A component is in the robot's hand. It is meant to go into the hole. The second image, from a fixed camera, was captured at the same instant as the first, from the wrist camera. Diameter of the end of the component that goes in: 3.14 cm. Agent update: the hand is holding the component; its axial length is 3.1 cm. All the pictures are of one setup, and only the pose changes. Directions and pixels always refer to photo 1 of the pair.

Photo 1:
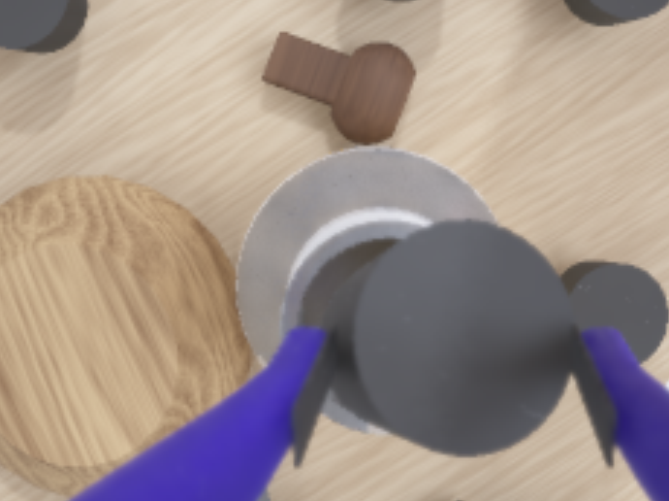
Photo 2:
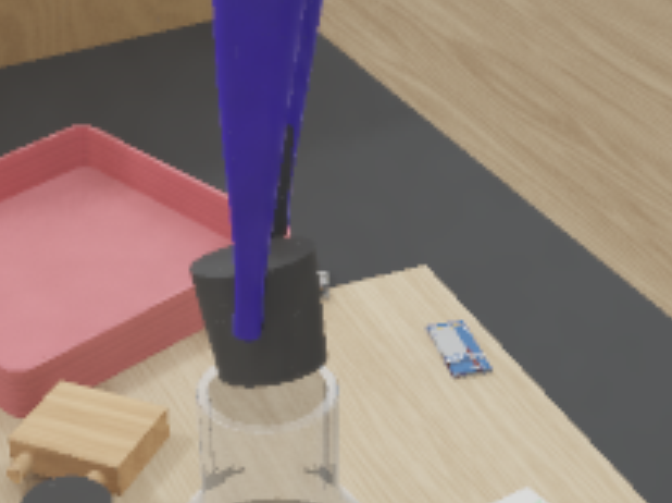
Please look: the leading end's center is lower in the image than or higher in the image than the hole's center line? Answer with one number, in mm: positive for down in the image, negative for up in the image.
1.5

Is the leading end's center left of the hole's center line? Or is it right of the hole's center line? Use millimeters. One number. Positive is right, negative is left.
2.1

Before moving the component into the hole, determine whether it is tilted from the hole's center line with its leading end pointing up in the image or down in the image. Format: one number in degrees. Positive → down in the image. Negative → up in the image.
12

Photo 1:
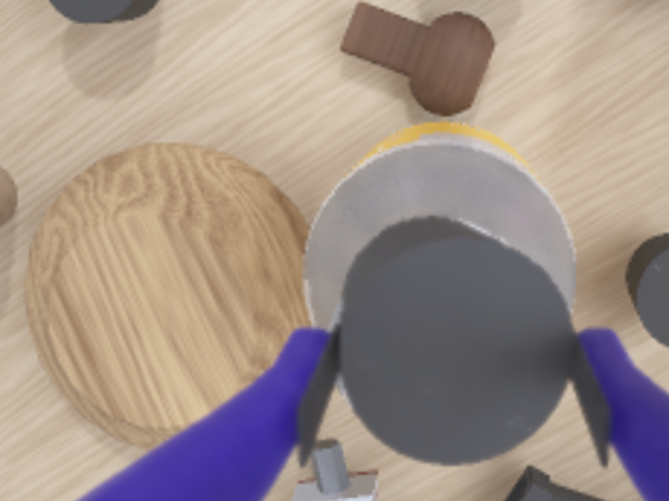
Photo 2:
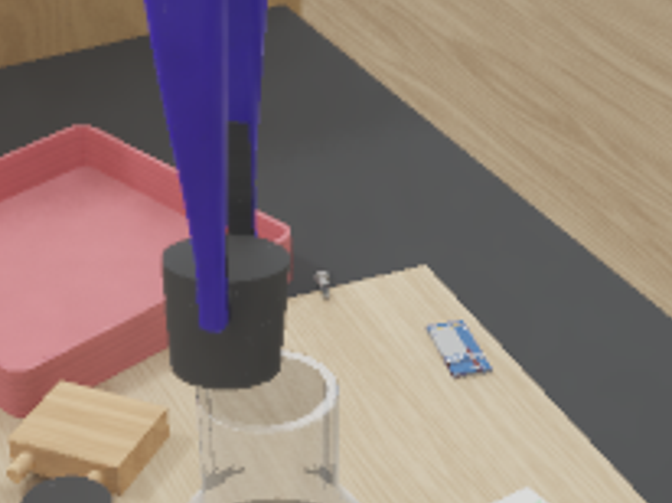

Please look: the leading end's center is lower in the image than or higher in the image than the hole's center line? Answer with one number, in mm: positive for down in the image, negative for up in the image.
-10.8

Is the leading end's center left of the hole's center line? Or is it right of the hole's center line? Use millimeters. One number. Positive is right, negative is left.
-0.9

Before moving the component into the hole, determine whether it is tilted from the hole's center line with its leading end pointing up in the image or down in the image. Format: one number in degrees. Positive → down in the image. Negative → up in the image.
-1

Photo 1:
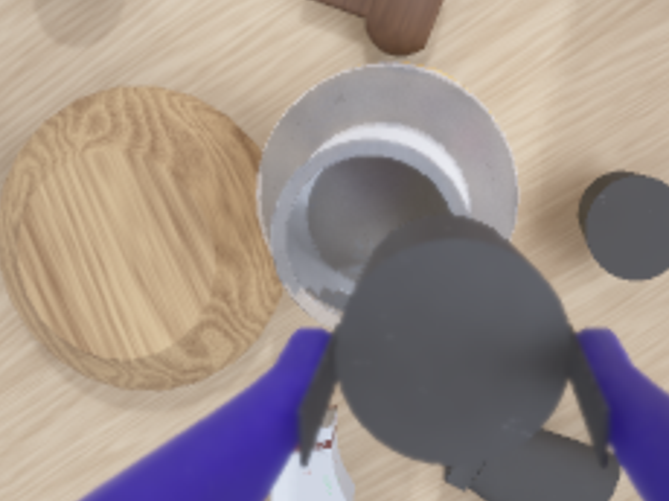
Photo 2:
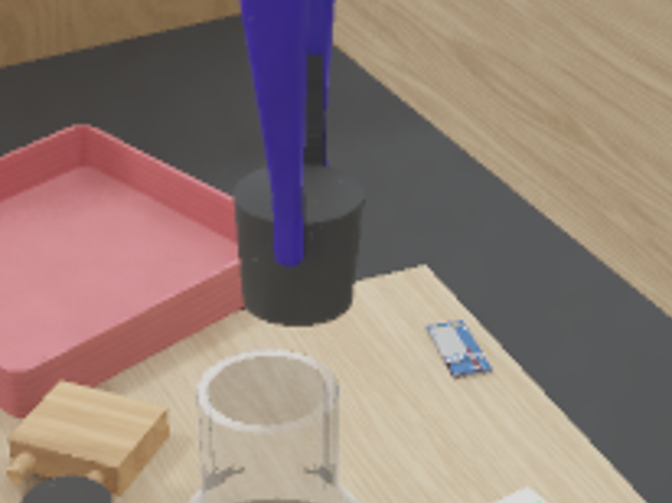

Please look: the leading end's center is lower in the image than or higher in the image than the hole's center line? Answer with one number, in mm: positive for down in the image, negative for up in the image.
6.4

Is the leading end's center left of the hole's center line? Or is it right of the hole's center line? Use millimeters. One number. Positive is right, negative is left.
13.7

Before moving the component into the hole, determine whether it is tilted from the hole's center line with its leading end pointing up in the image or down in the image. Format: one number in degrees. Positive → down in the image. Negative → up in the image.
-1
